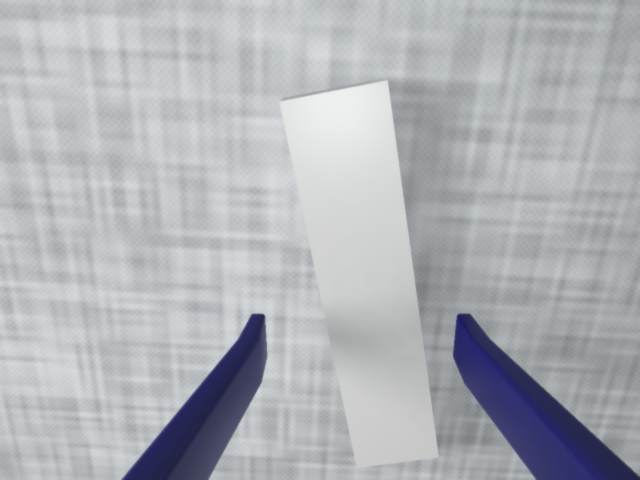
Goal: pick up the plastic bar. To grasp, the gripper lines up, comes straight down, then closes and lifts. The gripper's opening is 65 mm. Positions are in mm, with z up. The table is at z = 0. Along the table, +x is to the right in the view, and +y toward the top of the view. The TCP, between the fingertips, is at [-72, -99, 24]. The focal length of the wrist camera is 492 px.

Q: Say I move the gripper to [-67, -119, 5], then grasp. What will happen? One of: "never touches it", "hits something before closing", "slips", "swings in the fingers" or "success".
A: success

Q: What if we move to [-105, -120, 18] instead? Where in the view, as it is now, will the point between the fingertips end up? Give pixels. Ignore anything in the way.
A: [269, 374]
